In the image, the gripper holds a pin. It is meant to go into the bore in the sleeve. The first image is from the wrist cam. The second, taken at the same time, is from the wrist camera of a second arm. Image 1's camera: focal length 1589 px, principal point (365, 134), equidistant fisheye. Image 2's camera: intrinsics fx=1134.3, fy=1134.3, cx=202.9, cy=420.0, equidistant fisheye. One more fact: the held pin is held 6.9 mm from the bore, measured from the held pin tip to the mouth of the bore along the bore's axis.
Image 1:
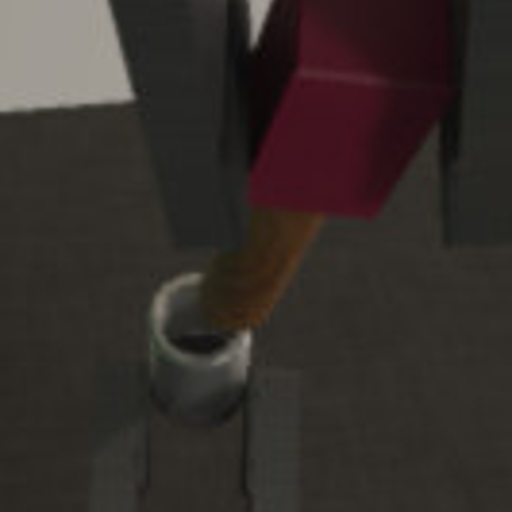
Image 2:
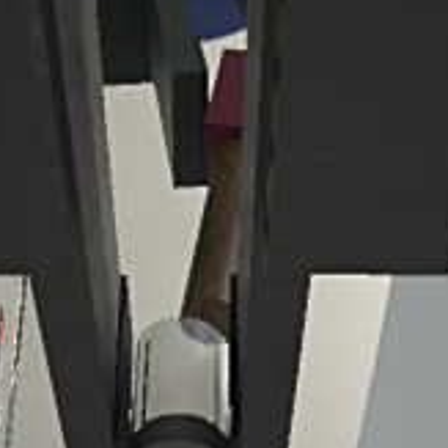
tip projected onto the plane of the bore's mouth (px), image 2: (211, 352)
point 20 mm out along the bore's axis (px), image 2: (183, 267)
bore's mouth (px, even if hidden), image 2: (181, 350)
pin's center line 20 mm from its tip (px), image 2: (227, 237)
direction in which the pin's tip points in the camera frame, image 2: [-0.14, 0.74, -0.66]
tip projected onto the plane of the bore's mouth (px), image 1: (233, 317)

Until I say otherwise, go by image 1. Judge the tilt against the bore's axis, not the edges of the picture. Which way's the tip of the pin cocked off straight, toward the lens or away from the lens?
Away

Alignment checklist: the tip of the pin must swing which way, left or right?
right

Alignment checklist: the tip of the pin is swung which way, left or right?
left
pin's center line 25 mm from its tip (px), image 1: (274, 216)
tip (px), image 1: (235, 294)

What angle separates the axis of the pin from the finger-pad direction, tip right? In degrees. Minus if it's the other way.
-15
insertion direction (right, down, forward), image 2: [0.00, 0.70, -0.72]

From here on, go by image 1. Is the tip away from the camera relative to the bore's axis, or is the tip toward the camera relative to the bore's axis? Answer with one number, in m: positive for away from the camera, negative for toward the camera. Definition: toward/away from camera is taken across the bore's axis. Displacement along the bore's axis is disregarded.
0.000
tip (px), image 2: (211, 321)
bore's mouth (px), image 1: (200, 318)
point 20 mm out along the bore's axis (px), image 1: (202, 249)

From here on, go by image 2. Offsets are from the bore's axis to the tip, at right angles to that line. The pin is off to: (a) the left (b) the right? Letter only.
b

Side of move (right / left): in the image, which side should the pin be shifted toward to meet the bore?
Left
